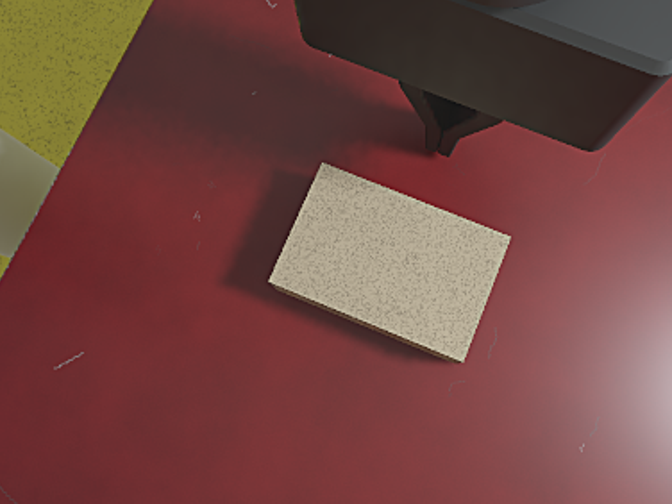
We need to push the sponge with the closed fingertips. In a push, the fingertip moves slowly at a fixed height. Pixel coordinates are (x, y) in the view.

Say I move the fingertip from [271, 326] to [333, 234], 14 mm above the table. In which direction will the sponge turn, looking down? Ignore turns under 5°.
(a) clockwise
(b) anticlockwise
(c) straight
a
